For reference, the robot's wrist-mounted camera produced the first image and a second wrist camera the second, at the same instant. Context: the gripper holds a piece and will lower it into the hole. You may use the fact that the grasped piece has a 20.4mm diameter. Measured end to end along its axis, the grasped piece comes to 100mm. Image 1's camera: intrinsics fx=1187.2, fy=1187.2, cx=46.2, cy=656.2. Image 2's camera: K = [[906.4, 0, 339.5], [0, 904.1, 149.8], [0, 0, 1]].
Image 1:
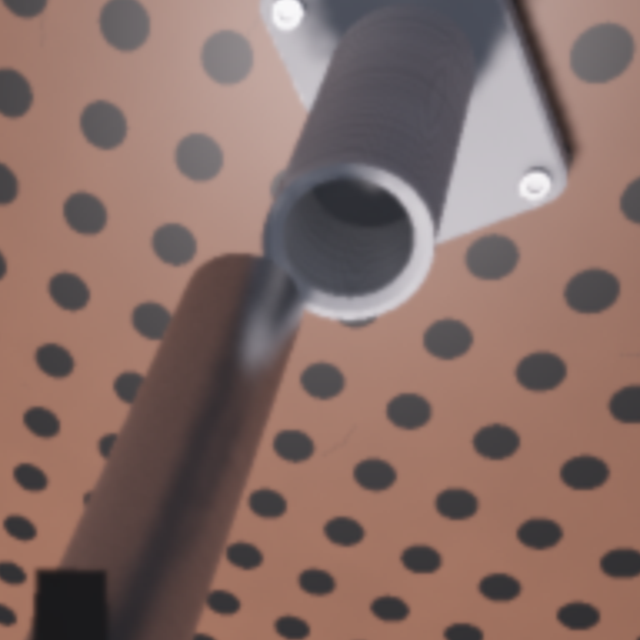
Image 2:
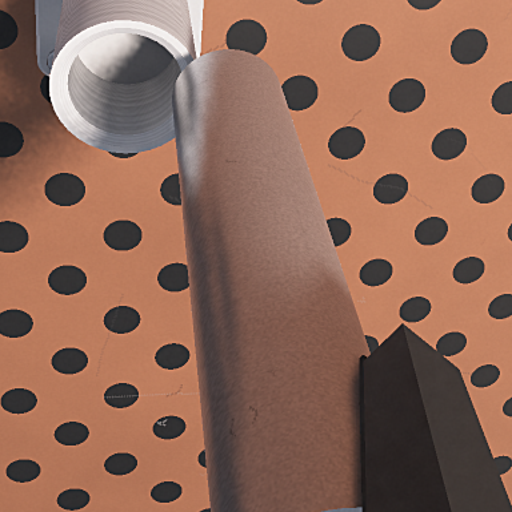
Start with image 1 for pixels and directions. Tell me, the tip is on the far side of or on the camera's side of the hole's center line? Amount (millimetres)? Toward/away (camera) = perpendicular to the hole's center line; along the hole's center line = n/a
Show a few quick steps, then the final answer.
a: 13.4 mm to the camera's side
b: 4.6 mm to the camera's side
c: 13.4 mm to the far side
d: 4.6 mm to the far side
Image 1: tip at [242, 307], hole at [345, 245]
Image 2: tip at [227, 99], hole at [126, 89]
Let g be the gap along the axis, d the offset away from image 1's camera, and s the offset to the right in image 1
s ≈ -12.5 mm
In image 1 it looks 13.6 mm out along the axis: 0.52 g + 0.85 d + 0.05 s = 13.6
In image 2 it looks 1.6 mm out along the axis: 0.43 g - 0.64 d - 0.63 s = 1.6
Solving: g = 5.4 mm, d = 13.4 mm
=> c
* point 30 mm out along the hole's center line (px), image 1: [310, 354]
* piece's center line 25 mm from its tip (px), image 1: [206, 397]
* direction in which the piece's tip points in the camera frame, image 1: [0.32, -0.74, 0.59]
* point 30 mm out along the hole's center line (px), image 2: [126, 171]
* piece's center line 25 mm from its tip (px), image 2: [242, 168]
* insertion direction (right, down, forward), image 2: [-0.20, -0.49, 0.85]
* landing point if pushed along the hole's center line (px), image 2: [225, 87]
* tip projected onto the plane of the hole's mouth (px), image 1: [249, 290]
